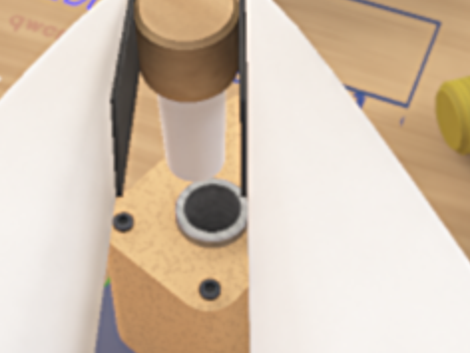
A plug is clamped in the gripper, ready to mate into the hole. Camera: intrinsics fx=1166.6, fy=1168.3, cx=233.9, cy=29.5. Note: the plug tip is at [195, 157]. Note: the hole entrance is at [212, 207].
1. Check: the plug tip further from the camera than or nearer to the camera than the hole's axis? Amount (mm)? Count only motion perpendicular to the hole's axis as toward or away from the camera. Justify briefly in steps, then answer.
Lower end at [195, 157], hole at [212, 207]
Gap along the axis ≈ 34.0 mm
Pushed straight in, it lands at [199, 250]
Its miss has a component of 41.8 px nearer to the camera
Scale that way ≈ 3.88 px/mm
Offset = 41.8 / 3.88 = 10.8 mm
=> Nearer, 10.8 mm

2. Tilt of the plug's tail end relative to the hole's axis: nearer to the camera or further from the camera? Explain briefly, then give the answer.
Lower end at [195, 157]
30 mm back along its center line: [189, 60]
If it were straight, that would be at [191, 56]
The difference has a component of 3.5 px nearer to the camera
At about 4.29 px/mm, that's 3.5 / 4.29 = 0.8 mm
Its tail end leans asin(0.8 / 30) = 2° that way, so its lower end points further from the camera
=> Nearer

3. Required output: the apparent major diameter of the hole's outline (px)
59 px

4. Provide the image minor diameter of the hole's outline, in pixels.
49 px

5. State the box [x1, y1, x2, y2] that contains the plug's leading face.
[166, 133, 224, 182]

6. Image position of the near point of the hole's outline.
[213, 233]

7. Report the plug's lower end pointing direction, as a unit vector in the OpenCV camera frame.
[0.01, 0.65, 0.76]

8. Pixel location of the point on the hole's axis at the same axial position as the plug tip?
[210, 113]

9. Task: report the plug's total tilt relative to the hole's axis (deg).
2°
